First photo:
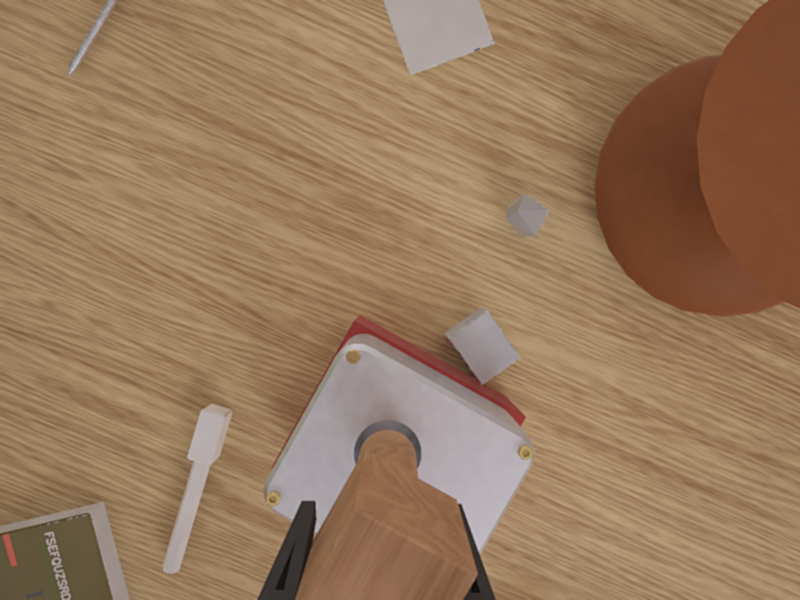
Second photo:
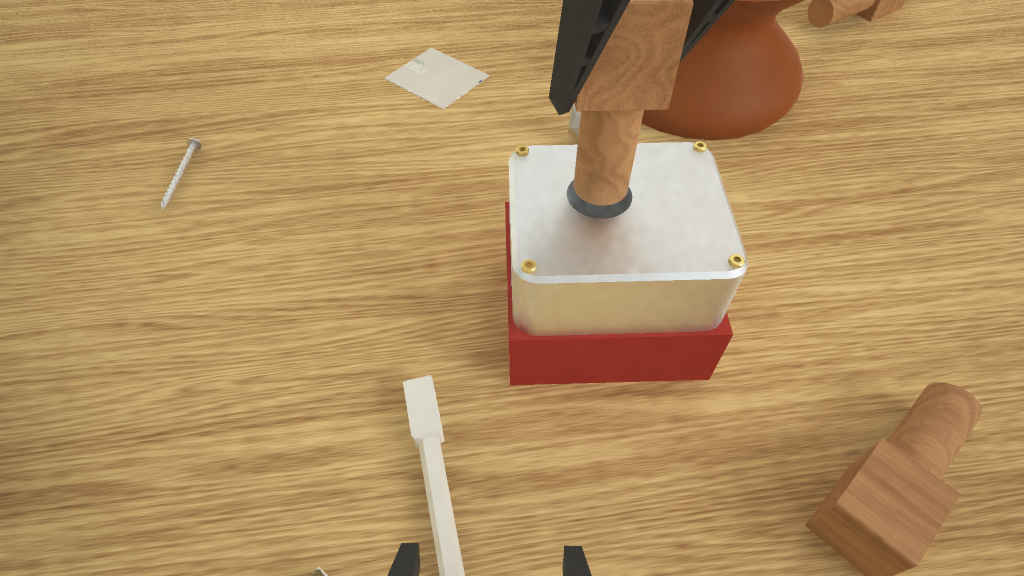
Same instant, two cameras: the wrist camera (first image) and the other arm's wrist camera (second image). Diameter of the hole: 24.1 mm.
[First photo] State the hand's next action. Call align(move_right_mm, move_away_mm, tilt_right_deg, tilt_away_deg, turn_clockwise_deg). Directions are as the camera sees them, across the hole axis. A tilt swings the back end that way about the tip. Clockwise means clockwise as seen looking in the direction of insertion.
align(0.0, 0.0, 0, 0, 0)
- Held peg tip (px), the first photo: (387, 458)
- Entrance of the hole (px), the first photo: (387, 453)
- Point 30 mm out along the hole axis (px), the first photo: (386, 490)
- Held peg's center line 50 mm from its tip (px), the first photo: (384, 533)
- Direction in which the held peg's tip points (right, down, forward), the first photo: [-0.01, -0.04, 1.00]
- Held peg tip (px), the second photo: (600, 185)
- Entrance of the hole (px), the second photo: (599, 194)
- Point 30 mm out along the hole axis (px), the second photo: (609, 128)
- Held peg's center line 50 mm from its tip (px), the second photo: (619, 61)
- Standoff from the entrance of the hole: 4.4 mm
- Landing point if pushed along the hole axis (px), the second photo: (599, 194)
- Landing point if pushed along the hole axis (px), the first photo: (387, 453)
